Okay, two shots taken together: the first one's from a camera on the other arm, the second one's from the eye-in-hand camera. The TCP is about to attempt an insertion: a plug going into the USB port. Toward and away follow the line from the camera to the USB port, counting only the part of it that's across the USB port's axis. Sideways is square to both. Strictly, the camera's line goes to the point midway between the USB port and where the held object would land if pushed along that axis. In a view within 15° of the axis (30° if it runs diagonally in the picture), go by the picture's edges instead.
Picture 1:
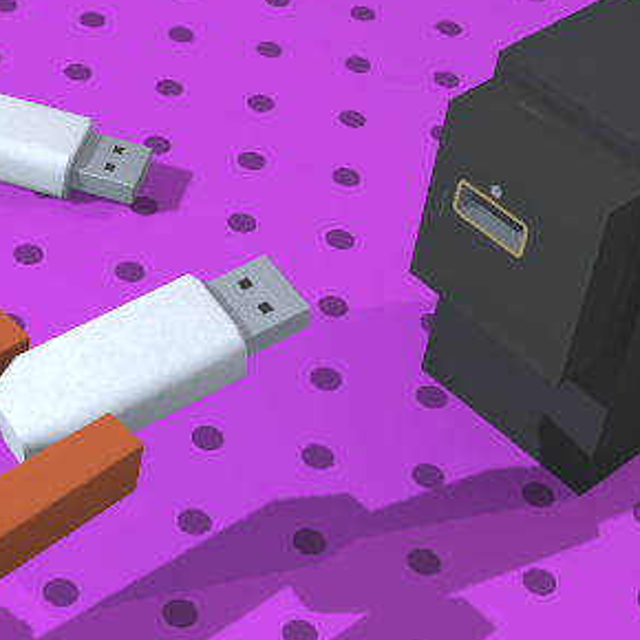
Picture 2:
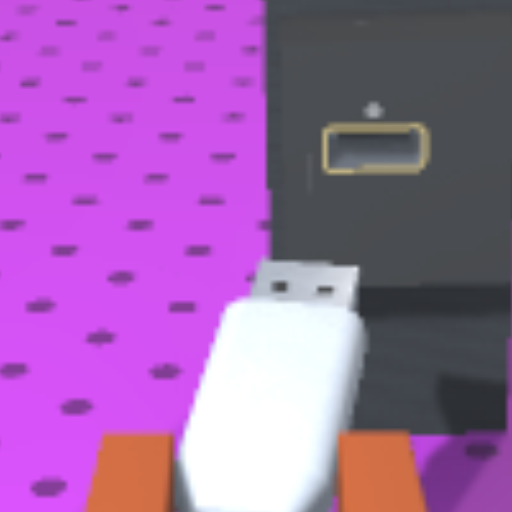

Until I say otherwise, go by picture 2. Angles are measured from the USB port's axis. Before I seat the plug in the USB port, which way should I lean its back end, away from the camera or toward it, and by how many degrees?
Toward the camera, by 9 degrees.

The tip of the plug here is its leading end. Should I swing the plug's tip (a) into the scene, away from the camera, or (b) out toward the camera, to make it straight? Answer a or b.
a

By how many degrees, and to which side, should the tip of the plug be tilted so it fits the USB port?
11° to the left

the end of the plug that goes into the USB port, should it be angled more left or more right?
left

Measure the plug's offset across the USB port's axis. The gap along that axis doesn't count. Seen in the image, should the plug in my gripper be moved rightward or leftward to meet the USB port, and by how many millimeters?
Rightward, 9.9 mm

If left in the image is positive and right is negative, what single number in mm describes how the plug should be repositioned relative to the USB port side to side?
-9.9 mm

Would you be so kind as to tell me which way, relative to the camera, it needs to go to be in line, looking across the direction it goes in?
Toward the camera

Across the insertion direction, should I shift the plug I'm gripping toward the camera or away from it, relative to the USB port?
I should shift it toward the camera.
